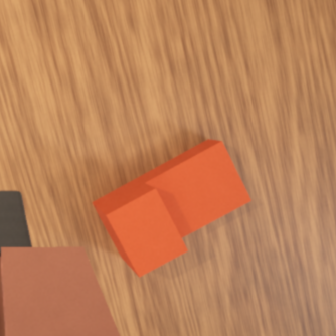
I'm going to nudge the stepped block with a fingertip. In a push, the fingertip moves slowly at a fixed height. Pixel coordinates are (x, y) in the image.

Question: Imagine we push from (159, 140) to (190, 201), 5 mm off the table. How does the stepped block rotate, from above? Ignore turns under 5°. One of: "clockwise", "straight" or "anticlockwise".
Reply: clockwise
